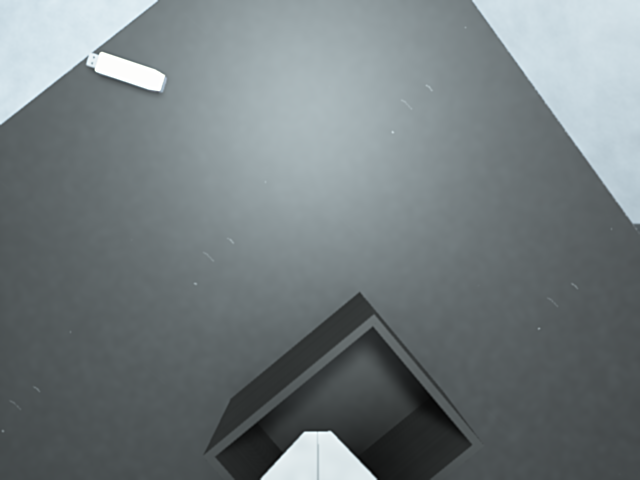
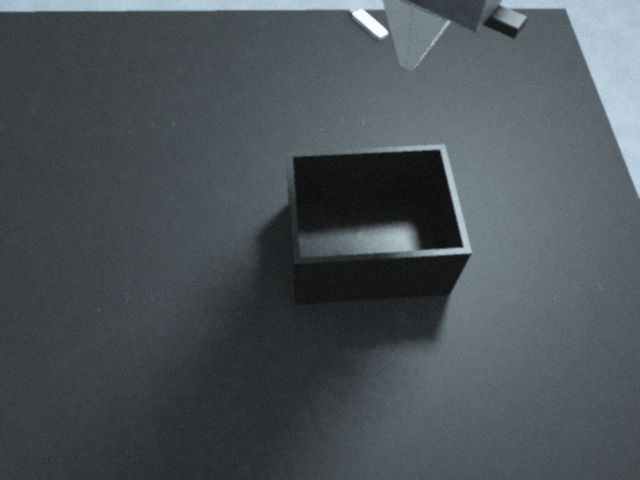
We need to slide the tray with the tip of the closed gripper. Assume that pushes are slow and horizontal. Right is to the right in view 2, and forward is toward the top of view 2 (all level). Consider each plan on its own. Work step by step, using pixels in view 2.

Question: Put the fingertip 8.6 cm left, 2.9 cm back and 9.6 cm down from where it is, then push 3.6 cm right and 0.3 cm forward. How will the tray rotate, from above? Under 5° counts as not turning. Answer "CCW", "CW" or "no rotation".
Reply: Center of mass: (369, 229)
Path: (265, 200) to (317, 198)
Looking along the push, its line passes 2.0 cm left of the center of mass.
Pushing on the left turns it clockwise.
Answer: CW

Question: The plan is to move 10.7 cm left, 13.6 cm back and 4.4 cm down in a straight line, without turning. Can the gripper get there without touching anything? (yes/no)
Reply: Path of the gripper's tip: (411, 63) to (206, 318)
Height above the table: 13.1 cm to 8.7 cm
Nothing is in the way.
Answer: yes

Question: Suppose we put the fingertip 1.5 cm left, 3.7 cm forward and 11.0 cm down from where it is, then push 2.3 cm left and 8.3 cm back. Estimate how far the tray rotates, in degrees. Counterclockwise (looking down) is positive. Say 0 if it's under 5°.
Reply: Center of mass: (369, 229)
Path: (364, 140) to (335, 234)
Looking along the push, its line passes 2.1 cm right of the center of mass.
Pushing on the right turns it counterclockwise.
Answer: 29

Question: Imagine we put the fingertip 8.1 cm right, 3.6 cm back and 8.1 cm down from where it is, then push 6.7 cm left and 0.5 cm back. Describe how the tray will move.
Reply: Center of mass: (369, 229)
Path: (518, 199) to (416, 204)
The line of the push goes through the center of mass.
That leaves almost no lever to turn it.
Answer: It slides along with almost no turn.

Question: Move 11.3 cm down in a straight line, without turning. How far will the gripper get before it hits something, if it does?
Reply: Path of the gripper's tip: (411, 63) to (386, 182)
Height above the table: 13.1 cm to 1.9 cm
After 7.3 cm, a finger hits the tray at (393, 147).
Answer: About 7.3 cm
